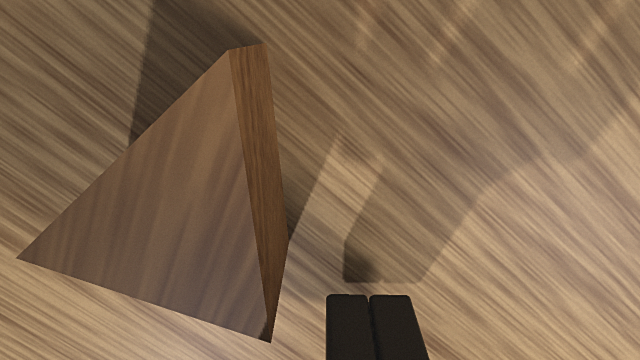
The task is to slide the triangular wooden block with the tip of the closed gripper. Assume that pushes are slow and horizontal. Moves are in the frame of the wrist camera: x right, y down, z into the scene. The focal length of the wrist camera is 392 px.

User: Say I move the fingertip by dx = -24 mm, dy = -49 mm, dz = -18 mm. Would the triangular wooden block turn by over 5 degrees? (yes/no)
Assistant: yes
